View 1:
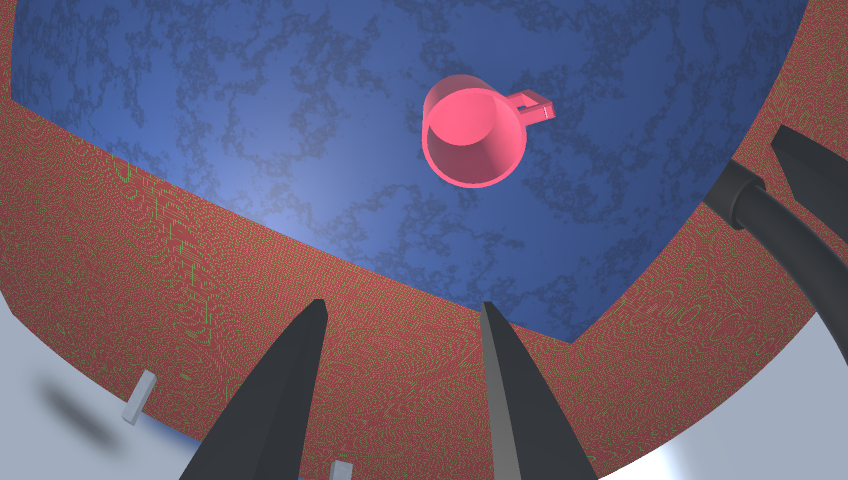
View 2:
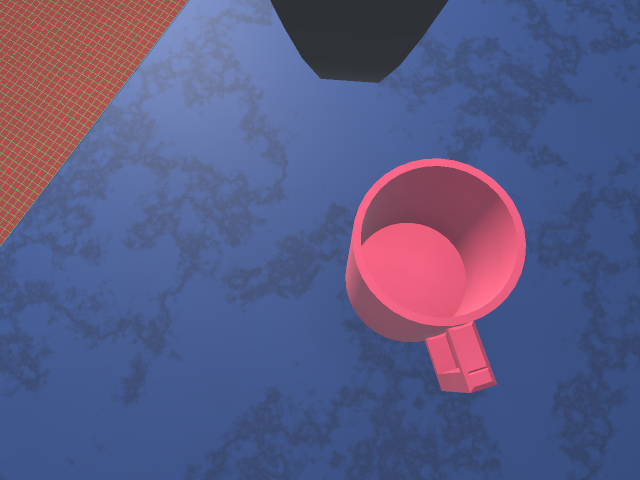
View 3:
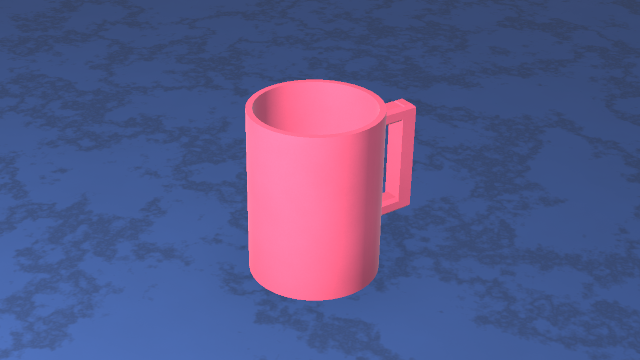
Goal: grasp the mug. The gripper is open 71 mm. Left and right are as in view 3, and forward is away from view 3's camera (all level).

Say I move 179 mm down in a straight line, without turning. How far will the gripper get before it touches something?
About 118 mm
